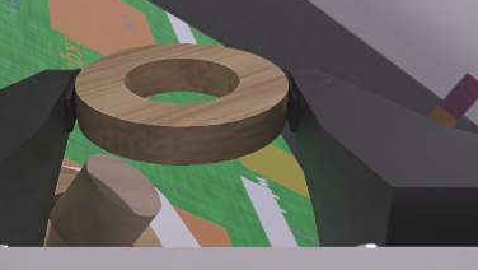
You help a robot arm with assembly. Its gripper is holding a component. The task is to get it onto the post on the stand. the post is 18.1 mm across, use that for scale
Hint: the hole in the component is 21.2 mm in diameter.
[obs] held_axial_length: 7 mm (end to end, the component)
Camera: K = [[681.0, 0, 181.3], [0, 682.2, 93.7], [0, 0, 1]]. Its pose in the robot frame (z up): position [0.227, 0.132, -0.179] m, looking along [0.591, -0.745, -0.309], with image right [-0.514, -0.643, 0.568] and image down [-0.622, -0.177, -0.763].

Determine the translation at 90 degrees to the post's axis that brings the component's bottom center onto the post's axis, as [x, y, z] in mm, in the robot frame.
[4.0, -3.9, 0.0]
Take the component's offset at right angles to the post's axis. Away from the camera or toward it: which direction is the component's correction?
Away from the camera.
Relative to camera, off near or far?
Near
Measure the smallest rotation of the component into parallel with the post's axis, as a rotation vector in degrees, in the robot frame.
[28, -20, 0]
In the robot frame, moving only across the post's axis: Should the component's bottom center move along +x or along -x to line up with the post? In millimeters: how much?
+x, 4.0 mm
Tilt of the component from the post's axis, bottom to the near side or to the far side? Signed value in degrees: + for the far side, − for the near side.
11
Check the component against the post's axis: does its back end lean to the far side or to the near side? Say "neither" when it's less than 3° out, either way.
Near side
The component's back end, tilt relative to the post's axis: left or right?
Left
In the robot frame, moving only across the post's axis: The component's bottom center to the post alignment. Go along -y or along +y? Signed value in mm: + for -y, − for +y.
3.9
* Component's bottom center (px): (181, 114)
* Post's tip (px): (124, 183)
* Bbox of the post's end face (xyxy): [87, 153, 161, 216]
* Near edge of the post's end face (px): (111, 201)
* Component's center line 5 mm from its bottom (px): (181, 89)
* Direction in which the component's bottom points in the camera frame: [0.00, 0.91, 0.40]
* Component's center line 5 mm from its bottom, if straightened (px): (197, 94)
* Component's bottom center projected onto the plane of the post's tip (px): (120, 196)
